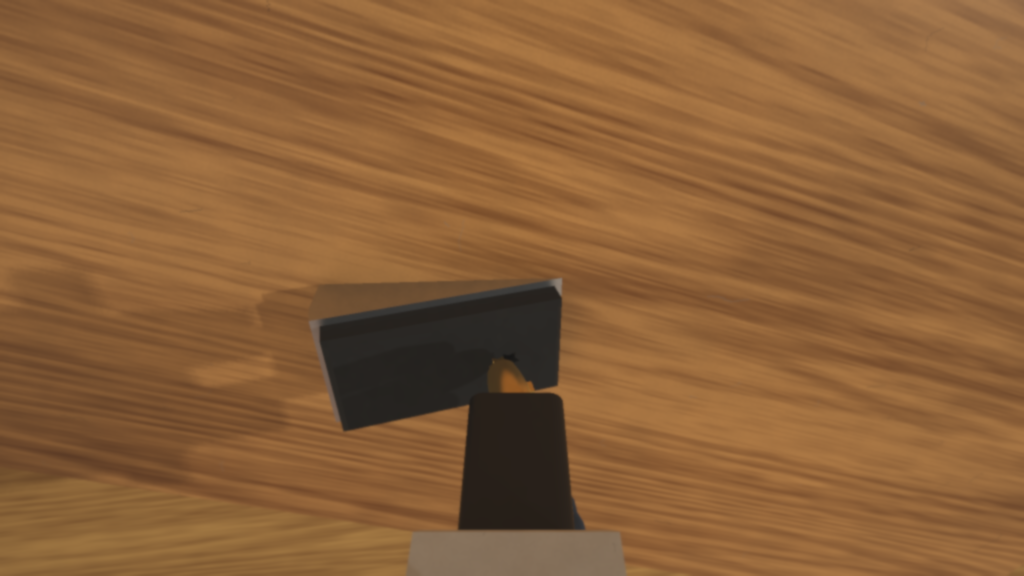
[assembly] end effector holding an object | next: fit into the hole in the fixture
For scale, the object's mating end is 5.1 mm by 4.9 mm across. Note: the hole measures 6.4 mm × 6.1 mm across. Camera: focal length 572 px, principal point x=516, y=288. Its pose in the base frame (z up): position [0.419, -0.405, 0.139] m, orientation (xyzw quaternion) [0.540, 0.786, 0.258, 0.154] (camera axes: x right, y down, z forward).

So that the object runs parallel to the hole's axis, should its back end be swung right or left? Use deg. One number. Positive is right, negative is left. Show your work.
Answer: Leading end at x=497, y=362
10 mm back along its center line: x=506, y=386
If it were straight, that would be at x=506, y=386
The difference has a component of 0.2 px left
At about 3.67 px/mm, that's 0.2 / 3.67 = 0.1 mm
Its back end leans asin(0.1 / 10) = 1° that way, so its leading end points right
Final answer: 1

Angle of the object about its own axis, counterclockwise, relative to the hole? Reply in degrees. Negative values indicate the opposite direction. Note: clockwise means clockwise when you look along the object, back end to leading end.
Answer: 0

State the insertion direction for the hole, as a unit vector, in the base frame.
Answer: [0.09, -0.22, -0.97]

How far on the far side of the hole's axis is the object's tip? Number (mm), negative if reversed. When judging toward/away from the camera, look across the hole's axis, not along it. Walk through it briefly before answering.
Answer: Leading end at x=497, y=362, hole at x=509, y=359
Gap along the axis ≈ 2.9 mm
Pushed straight in, it lands at x=495, y=356
Its miss has a component of 8.6 px toward the camera
Scale that way ≈ 2.48 px/mm
Offset = 8.6 / 2.48 = 3.5 mm
Final answer: -3.5

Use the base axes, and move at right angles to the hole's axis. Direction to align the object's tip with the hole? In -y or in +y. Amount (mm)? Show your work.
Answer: Move right ≈ 3.4 mm, along [-0.59, 0.77, -0.23]
Move away from the camera ≈ 3.5 mm, along [0.80, 0.60, -0.06]
y: 3.4 × 0.77 + 3.5 × 0.6 = 4.7 mm
Final answer: 4.7 mm +y

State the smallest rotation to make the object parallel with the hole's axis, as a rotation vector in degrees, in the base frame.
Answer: [-1, 0, 0]

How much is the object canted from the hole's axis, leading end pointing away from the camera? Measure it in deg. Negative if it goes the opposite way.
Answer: 1
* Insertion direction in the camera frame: [-0.28, -0.55, 0.79]
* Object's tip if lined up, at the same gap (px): x=511, y=366
